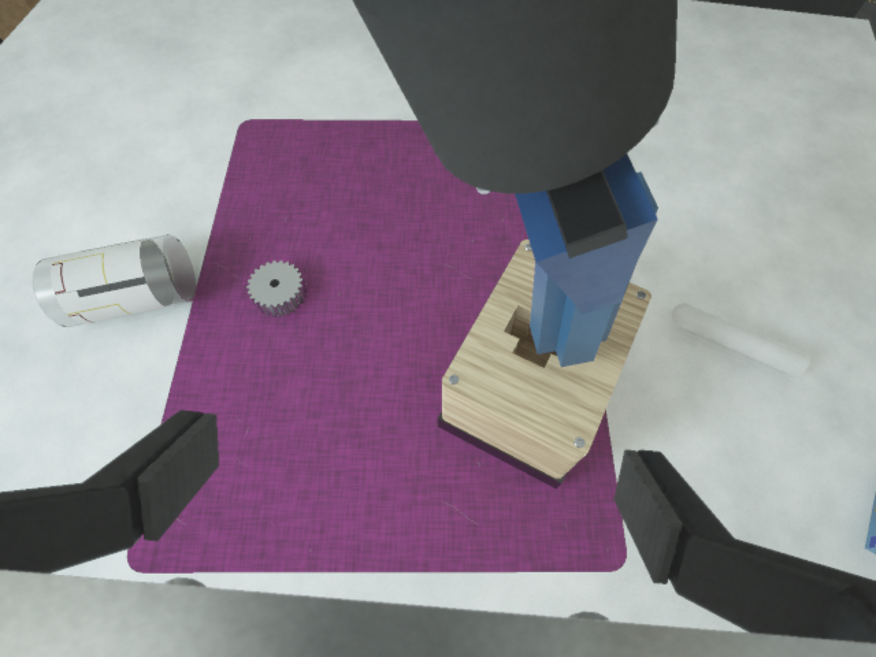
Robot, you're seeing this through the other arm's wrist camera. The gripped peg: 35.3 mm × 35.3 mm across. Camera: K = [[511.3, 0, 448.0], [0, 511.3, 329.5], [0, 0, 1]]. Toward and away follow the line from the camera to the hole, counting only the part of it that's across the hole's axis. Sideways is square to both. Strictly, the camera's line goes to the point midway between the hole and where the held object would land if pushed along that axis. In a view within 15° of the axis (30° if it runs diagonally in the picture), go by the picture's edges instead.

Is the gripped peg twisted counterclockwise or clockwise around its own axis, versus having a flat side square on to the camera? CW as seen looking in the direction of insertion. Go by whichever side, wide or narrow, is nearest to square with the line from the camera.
counterclockwise
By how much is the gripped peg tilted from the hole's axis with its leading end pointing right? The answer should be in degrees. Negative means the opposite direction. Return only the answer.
6
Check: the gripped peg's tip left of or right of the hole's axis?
right
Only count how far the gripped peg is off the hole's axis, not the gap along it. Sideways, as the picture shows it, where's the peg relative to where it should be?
Too far right
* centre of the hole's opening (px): (542, 332)
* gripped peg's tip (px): (567, 333)
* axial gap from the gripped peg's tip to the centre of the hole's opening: 11 mm
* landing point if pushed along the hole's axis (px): (563, 342)
